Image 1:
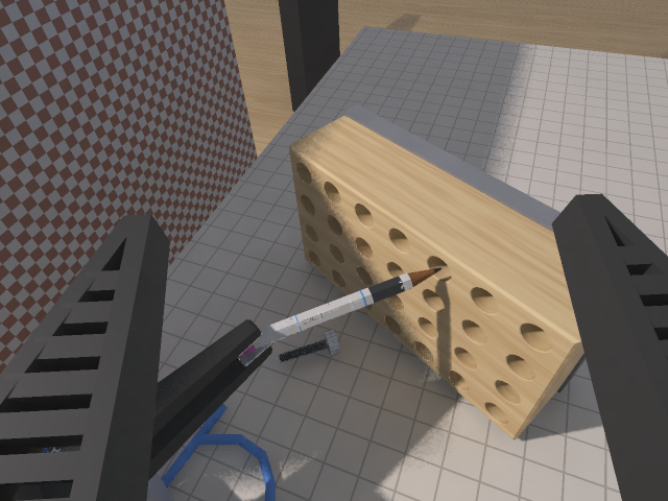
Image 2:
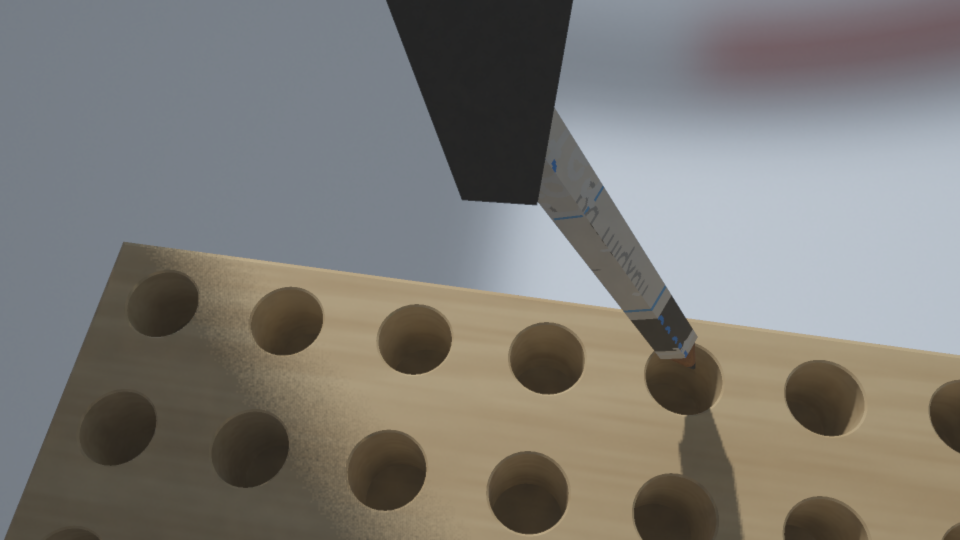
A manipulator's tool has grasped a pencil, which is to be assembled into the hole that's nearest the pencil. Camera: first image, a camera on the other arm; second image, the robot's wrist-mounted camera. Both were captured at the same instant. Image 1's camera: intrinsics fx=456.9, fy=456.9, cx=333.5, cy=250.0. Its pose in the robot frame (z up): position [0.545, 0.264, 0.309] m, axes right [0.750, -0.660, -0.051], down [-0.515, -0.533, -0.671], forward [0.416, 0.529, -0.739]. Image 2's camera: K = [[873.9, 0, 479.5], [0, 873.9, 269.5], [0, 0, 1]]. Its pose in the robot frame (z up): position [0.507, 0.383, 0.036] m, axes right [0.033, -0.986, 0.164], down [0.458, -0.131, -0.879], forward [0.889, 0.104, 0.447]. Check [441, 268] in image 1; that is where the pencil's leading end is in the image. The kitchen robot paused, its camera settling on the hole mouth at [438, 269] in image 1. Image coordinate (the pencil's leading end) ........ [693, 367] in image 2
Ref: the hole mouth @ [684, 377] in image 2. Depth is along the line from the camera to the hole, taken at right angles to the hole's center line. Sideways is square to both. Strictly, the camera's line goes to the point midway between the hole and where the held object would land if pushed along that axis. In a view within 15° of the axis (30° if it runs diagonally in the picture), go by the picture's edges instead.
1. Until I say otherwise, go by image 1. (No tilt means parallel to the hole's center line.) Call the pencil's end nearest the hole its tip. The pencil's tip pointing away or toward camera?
toward
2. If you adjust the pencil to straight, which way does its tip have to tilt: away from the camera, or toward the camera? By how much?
Away from the camera, 14.5 degrees
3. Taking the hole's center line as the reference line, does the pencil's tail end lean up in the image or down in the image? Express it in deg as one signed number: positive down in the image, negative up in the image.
-17.3
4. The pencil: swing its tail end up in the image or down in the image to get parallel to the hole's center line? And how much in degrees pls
down, 17.3°
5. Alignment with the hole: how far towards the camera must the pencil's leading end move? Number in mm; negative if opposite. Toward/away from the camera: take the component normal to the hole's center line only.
-3.2
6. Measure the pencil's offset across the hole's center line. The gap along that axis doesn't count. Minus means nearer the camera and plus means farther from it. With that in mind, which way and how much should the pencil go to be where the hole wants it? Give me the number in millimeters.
+3.2 mm
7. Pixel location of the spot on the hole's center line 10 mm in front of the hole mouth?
[427, 278]
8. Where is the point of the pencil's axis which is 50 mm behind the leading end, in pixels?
[358, 300]
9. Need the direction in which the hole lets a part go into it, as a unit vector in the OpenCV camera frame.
[0.75, -0.51, 0.42]
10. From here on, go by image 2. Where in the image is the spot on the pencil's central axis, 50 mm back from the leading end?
[633, 282]
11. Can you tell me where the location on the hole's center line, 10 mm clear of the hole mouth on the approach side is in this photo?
[692, 361]
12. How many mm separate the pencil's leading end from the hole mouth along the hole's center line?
0.3 mm
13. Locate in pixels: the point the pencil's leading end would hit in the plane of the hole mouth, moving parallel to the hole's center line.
[693, 367]
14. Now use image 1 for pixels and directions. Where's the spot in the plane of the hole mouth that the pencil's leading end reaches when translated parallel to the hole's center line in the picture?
[442, 268]
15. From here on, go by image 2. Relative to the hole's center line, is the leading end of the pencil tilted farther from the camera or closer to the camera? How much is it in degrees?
farther, 13.4°
